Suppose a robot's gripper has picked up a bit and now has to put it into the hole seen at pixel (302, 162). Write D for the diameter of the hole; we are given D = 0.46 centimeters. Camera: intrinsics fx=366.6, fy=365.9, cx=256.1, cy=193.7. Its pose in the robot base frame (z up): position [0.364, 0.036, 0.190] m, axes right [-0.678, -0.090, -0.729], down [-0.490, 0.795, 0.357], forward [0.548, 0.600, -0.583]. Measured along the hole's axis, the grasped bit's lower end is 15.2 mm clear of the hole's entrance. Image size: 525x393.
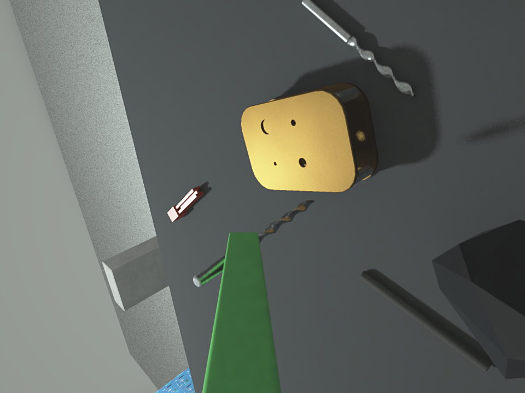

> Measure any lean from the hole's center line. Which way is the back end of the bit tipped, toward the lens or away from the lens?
Toward the lens

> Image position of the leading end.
[310, 201]

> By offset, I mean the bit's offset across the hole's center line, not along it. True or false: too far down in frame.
True

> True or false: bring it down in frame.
False

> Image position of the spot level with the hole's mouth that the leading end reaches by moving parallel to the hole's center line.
[332, 189]

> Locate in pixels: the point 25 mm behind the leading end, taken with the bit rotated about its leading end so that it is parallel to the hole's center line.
[270, 224]

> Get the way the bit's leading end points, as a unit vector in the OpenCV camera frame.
[0.66, -0.39, 0.64]

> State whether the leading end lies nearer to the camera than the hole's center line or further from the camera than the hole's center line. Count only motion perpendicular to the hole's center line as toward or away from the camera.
Nearer

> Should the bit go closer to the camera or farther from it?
Farther

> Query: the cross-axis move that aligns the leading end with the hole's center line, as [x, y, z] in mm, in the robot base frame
[19.4, -4.6, 0.0]

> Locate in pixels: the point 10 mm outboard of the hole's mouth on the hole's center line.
[288, 169]

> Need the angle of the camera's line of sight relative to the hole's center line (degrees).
46 degrees

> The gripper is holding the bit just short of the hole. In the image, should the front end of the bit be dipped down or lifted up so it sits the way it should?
down

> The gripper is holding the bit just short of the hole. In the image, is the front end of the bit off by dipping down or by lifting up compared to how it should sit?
up

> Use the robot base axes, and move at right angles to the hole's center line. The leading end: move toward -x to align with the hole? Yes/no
No
